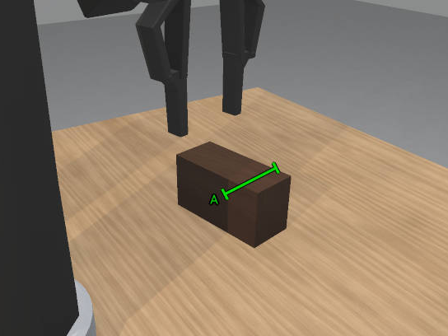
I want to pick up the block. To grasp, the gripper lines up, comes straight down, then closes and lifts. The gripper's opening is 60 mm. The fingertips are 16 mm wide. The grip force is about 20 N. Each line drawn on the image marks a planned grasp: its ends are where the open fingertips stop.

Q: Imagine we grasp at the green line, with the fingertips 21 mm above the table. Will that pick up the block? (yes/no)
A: no
